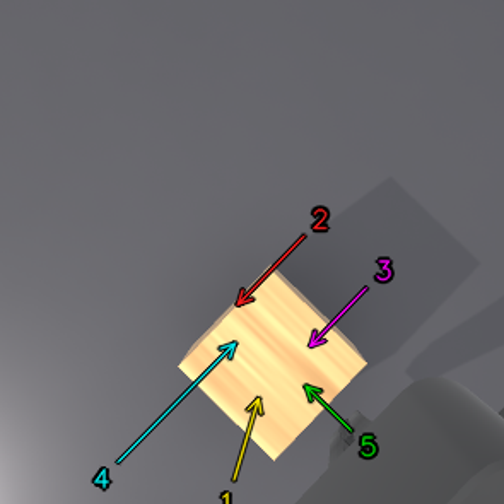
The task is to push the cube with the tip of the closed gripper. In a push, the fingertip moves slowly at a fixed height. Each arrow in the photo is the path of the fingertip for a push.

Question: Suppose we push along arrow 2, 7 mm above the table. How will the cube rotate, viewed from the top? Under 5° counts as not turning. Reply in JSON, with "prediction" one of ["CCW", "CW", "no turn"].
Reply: {"prediction": "CCW"}
